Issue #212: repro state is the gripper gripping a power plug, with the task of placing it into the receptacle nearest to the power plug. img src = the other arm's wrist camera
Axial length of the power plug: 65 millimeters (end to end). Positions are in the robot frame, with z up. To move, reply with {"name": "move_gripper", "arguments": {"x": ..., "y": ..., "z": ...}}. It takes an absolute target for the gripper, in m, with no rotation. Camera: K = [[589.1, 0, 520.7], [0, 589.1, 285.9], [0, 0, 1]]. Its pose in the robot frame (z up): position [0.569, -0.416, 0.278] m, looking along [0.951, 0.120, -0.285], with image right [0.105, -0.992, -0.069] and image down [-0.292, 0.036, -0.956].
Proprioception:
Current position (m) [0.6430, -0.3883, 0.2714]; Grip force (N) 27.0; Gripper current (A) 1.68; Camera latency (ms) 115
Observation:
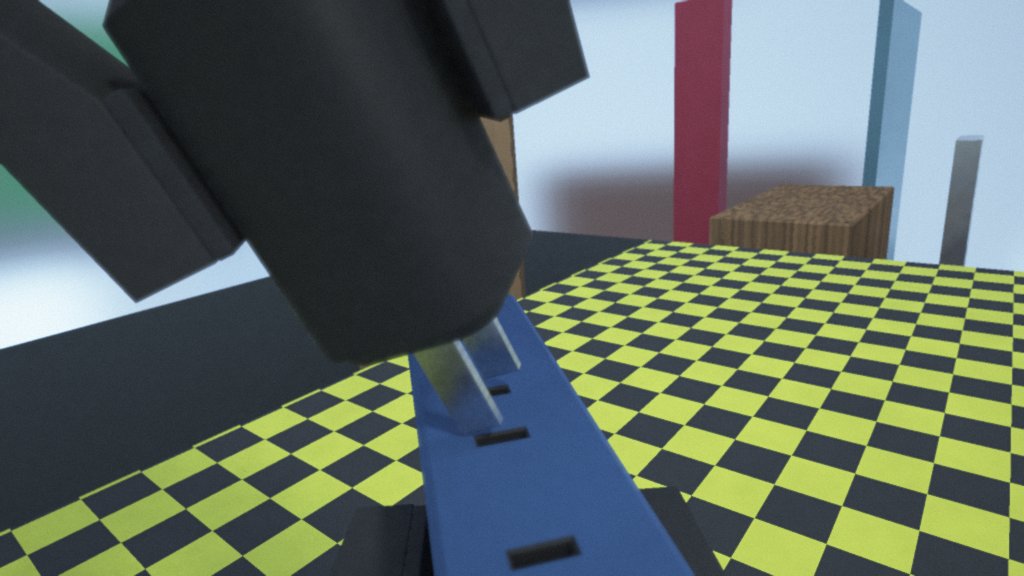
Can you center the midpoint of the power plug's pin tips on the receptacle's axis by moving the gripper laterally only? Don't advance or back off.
{"name": "move_gripper", "arguments": {"x": 0.6429, "y": -0.3881, "z": 0.2714}}

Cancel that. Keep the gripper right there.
{"name": "move_gripper", "arguments": {"x": 0.6430, "y": -0.3883, "z": 0.2714}}
